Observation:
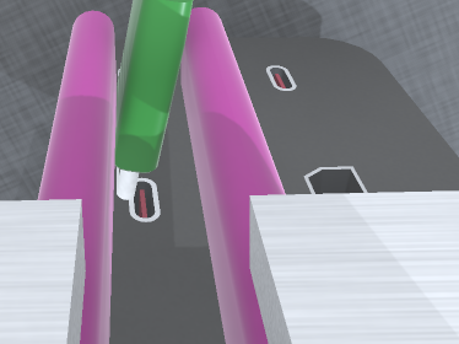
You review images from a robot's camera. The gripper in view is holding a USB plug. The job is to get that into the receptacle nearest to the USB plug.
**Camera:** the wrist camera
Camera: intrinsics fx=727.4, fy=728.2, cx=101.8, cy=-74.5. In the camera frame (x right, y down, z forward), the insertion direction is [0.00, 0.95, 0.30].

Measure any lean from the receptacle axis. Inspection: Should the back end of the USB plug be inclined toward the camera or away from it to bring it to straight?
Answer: The back end should be inclined 5.1° away from the camera.
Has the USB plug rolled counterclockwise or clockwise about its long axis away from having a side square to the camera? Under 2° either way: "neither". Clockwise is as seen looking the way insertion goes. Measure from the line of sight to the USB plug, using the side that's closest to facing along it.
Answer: Counterclockwise
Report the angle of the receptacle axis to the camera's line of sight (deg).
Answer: 52.0
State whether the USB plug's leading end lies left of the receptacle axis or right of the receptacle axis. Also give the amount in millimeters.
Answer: 2.8 mm left
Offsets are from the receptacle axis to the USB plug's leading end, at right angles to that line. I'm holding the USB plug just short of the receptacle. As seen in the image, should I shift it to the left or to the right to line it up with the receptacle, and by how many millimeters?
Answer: To the right, 2.8 mm
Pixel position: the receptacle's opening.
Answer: (143, 199)
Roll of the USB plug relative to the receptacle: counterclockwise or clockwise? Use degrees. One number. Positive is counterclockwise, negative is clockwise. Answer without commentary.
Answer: -2.4
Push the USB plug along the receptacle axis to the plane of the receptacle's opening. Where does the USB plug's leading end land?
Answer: (124, 243)
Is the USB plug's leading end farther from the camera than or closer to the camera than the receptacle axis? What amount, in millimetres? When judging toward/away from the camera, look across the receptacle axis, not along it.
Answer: 9.9 mm closer
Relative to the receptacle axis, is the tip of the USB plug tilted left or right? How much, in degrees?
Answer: 8.5° left
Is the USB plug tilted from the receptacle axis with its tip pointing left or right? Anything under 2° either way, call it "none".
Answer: Left
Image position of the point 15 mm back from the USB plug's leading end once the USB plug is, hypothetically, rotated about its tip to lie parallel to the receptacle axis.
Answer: (126, 84)
